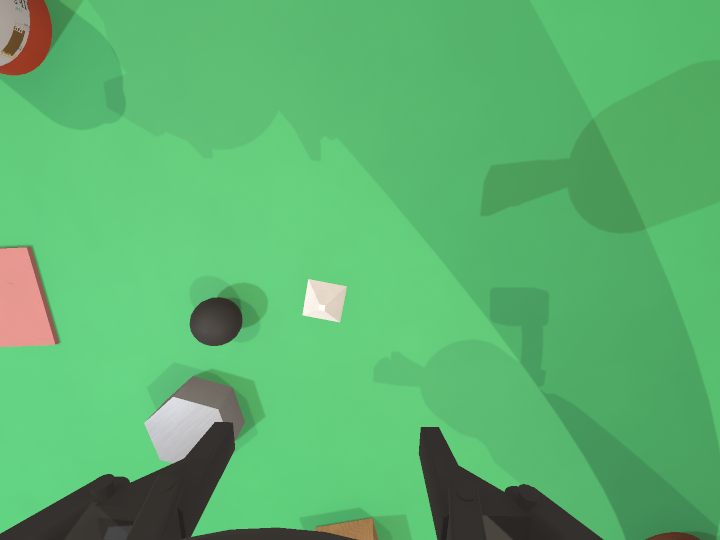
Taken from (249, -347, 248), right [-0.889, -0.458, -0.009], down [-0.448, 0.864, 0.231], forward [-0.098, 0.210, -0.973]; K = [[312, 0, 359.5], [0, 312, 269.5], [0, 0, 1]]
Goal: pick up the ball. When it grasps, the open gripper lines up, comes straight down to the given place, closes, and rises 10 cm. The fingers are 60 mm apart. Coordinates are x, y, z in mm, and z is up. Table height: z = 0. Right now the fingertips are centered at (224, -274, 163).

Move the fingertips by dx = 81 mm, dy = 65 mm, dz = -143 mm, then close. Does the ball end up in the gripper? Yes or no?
Yes

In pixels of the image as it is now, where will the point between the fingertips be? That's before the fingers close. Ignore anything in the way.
(218, 322)

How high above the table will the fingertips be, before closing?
20 mm

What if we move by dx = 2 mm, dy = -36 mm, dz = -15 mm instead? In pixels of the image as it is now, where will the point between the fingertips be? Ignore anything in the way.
(371, 324)

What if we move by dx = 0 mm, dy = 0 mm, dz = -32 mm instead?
(335, 380)
